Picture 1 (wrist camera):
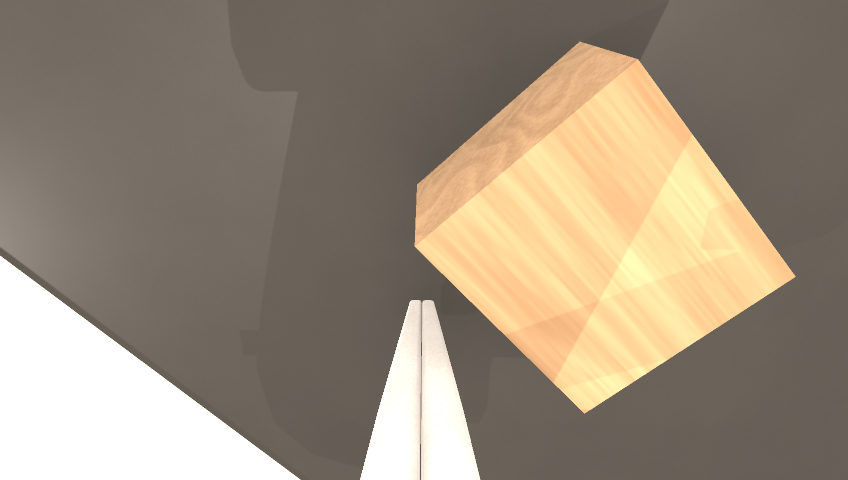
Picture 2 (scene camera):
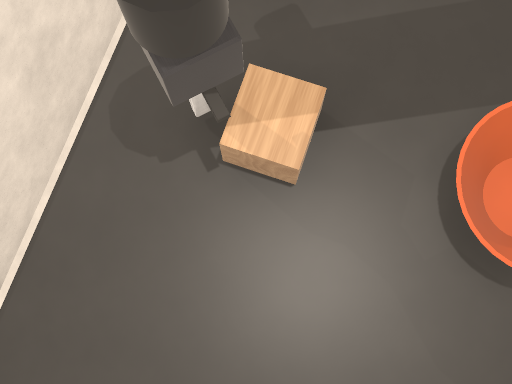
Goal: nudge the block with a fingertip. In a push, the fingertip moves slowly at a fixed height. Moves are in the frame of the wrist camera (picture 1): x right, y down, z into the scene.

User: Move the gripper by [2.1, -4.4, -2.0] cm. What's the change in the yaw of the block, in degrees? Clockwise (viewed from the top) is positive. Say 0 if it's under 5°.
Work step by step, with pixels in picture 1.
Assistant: The push goes from [421, 317] to [492, 176].
In picture 1, it goes mostly up.
The center of mass is at [582, 224]. Projected to the push's height, it's at [567, 202].
The push's line passes left of the center of mass.
Pushing up, left of the center of mass, turns it clockwise.
Answer: 32

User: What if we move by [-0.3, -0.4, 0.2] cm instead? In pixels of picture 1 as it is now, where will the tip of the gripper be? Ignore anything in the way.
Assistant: [412, 306]

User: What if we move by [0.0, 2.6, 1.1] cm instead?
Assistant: [421, 386]

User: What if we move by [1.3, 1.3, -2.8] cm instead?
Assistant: [466, 376]

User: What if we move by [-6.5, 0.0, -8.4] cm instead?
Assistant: [53, 383]

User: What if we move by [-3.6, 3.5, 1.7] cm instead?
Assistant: [323, 406]

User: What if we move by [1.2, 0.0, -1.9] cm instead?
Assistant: [463, 327]
